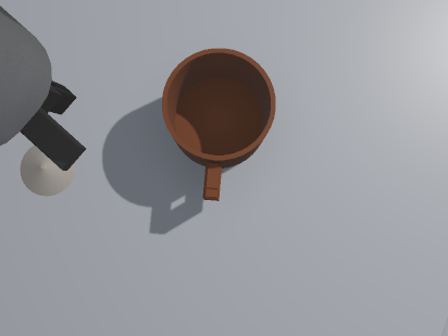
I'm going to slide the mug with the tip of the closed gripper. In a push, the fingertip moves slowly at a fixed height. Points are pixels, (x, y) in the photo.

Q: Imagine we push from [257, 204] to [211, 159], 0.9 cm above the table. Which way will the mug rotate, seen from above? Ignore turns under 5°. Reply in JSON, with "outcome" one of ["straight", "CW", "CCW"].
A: {"outcome": "CW"}
